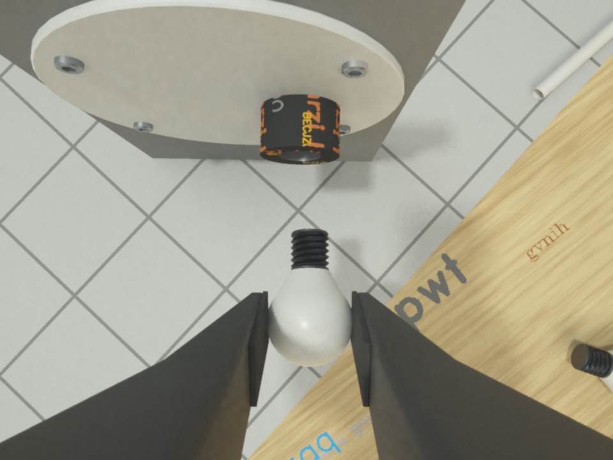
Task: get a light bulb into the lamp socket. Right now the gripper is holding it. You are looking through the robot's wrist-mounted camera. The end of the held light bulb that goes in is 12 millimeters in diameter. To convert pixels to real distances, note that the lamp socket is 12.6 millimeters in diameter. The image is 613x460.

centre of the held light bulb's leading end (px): [309, 232]
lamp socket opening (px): [299, 156]
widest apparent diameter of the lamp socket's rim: 42 px
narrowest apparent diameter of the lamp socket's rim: 10 px
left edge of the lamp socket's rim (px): [278, 155]
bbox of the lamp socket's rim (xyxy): [278, 150, 320, 160]
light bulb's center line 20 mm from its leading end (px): [309, 297]
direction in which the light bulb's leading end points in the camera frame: [0.00, -0.97, 0.23]
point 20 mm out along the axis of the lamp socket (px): [298, 222]
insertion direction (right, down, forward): [0.02, -1.00, 0.07]

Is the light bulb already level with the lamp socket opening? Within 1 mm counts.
no
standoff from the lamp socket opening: 22 mm
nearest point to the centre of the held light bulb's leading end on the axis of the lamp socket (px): [298, 231]
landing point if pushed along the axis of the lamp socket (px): [311, 161]

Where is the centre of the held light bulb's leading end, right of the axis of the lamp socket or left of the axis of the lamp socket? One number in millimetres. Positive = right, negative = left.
3

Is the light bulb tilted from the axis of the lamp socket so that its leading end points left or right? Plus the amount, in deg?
0.8 degrees left

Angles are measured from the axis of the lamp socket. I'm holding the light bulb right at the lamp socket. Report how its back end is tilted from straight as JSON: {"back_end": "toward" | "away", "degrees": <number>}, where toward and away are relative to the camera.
{"back_end": "toward", "degrees": 9.5}

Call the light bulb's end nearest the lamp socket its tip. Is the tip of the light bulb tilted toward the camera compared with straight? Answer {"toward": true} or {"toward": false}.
{"toward": false}

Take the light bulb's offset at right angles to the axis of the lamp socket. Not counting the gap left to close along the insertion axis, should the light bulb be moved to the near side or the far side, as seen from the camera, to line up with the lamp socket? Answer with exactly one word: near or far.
near
